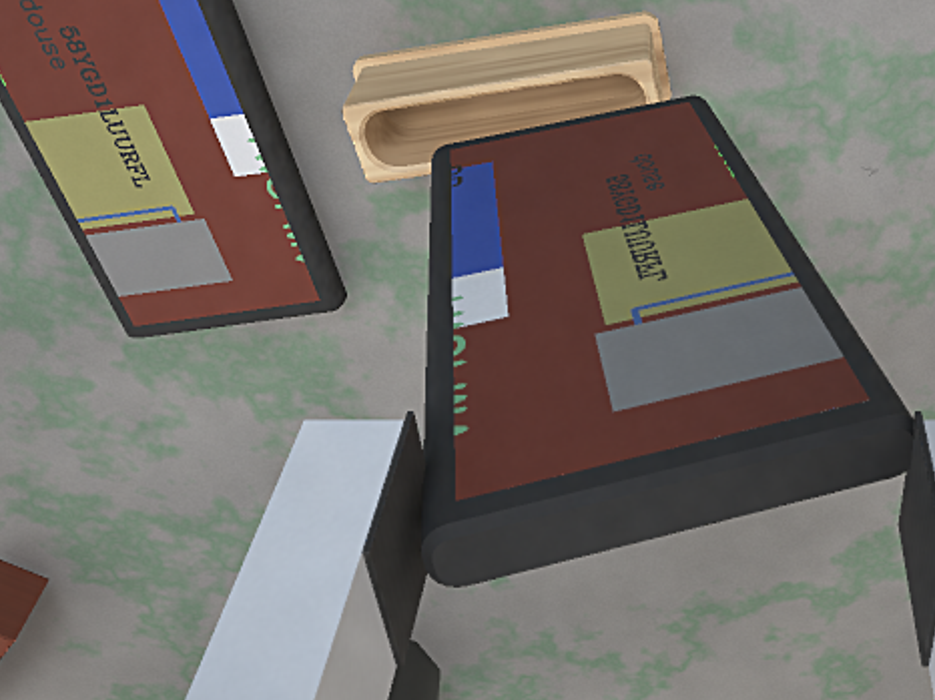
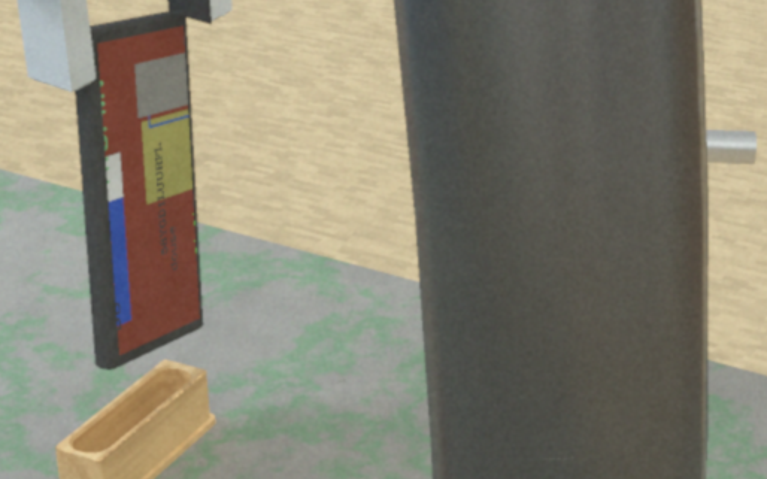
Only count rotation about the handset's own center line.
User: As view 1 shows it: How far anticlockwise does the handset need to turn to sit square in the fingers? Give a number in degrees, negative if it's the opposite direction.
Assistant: -7
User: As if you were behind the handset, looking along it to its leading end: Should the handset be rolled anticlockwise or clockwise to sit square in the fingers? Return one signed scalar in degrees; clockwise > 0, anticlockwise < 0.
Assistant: 7
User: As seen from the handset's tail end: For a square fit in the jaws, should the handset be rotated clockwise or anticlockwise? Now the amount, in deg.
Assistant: 7° clockwise
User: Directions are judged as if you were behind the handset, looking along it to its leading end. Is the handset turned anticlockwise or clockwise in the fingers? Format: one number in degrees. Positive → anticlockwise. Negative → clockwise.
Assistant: 7
